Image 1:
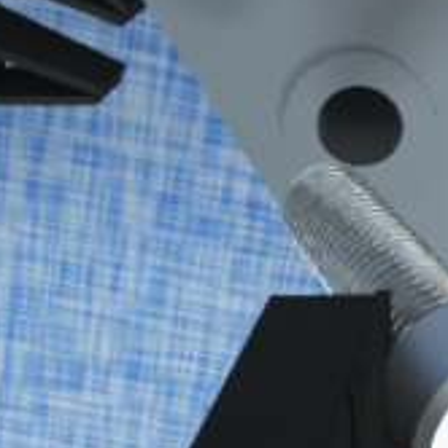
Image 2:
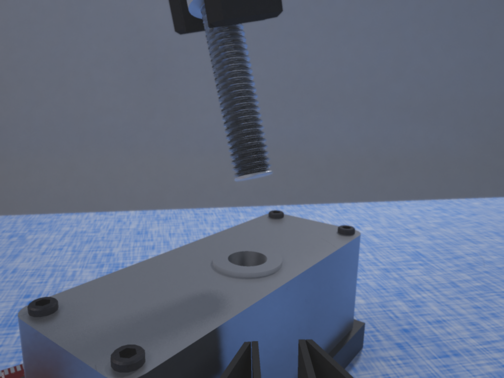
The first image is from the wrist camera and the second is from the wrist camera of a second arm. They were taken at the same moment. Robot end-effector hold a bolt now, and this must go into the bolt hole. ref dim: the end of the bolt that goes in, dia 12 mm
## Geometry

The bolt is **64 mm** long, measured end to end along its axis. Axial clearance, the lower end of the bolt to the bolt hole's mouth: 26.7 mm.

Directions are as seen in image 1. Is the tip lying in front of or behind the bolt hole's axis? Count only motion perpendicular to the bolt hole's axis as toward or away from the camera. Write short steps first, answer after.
Image 1: tip at (326, 205), bolt hole at (359, 126)
Image 2: tip at (253, 177), bolt hole at (247, 258)
Let g be the gap along the axis, d the offset away from image 1's camera, and s the offset to the right in image 1
s ≈ -3.0 mm
In image 1 it looks 10.3 mm out along the axis: 0.37 g + 0.93 d + 0.02 s = 10.3
In image 2 it looks 23.6 mm out along the axis: 0.92 g + 0.11 d + 0.37 s = 23.6
Solving: g = 26.8 mm, d = 0.5 mm
Answer: Behind
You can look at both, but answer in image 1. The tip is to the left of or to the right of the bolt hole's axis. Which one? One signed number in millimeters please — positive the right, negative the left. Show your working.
Tip at (326, 205), bolt hole at (359, 126)
Gap along the axis ≈ 26.7 mm
Pushed straight in, it lands at (338, 127)
Its miss has a component of 21.0 px to the left
Scale that way ≈ 6.97 px/mm
Offset = 21.0 / 6.97 = 3.0 mm
Answer: -3.0
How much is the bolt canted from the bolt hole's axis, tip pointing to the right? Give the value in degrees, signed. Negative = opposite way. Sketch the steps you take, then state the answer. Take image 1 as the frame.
Tip at (326, 205)
30 mm back along its center line: (398, 294)
If it were straight, that would be at (307, 324)
The difference has a component of 85.6 px to the right
At about 9.46 px/mm, that's 85.6 / 9.46 = 9.0 mm
Its rear end leans asin(9.0 / 30) = 17° that way, so its tip points to the left
Answer: -17
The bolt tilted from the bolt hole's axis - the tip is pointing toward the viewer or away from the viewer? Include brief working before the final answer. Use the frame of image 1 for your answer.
Tip at (326, 205)
30 mm back along its center line: (398, 294)
If it were straight, that would be at (307, 324)
The difference has a component of 33.6 px toward the viewer
At about 8.14 px/mm, that's 33.6 / 8.14 = 4.1 mm
Its rear end leans asin(4.1 / 30) = 8° that way, so its tip points away from the viewer
Answer: Away
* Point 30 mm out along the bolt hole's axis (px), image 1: (349, 215)
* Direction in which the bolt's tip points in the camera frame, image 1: [-0.35, -0.39, 0.85]
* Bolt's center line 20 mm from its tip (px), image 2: (240, 111)
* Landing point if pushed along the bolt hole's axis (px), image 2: (252, 261)
